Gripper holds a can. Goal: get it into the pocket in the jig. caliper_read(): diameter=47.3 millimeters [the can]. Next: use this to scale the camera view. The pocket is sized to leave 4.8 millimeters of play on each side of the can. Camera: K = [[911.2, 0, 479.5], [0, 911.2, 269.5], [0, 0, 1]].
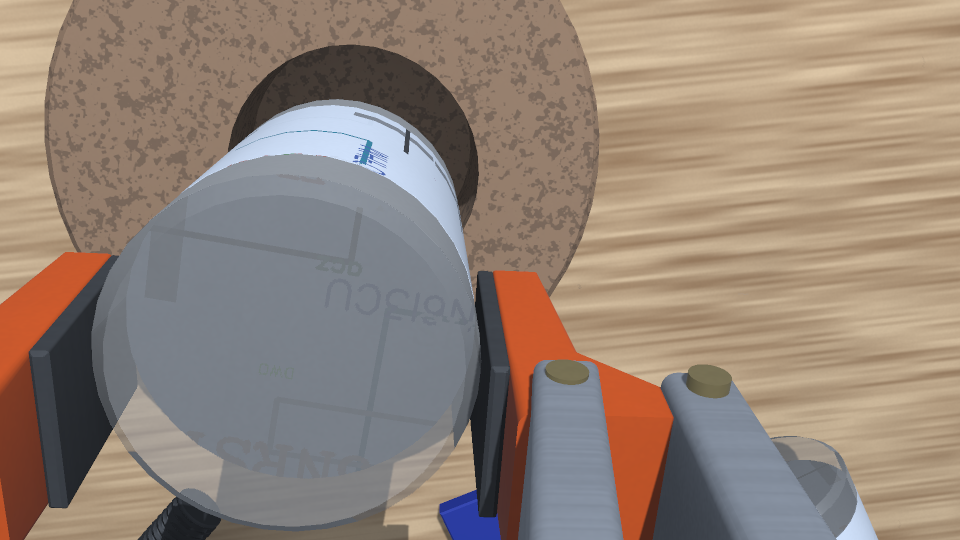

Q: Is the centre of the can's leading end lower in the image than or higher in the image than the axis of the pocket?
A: Lower

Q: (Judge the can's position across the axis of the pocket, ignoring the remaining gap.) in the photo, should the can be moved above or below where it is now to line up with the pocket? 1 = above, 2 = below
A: 1

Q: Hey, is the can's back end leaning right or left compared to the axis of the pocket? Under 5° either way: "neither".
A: neither

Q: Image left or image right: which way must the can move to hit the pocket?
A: Image right

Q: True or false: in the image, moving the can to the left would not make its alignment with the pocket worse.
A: False

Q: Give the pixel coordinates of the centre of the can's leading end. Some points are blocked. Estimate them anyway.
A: (341, 216)

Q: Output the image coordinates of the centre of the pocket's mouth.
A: (354, 172)

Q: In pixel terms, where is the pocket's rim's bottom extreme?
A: (359, 291)

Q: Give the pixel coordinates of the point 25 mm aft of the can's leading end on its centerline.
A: (329, 250)

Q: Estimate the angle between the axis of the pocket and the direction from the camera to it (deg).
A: 12

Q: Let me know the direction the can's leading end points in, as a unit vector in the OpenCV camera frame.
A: [-0.06, -0.30, 0.95]

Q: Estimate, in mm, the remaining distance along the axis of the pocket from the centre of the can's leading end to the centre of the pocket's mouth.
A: Hard to tell when looking along the axis: probably 20 to 42 mm. A side view would settle it.

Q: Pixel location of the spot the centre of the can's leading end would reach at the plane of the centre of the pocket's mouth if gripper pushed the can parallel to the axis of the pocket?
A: (350, 189)

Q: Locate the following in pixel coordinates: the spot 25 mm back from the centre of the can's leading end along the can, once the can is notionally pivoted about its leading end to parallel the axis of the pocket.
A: (330, 250)
